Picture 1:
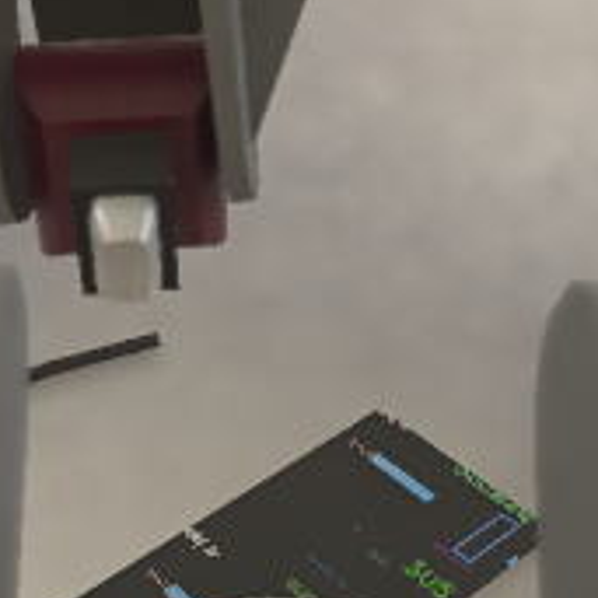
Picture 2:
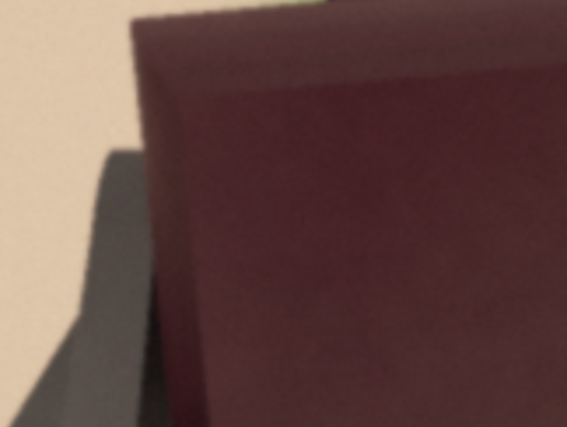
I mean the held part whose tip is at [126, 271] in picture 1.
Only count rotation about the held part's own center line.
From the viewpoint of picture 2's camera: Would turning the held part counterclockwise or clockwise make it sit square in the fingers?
Clockwise

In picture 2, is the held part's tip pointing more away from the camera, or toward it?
Away
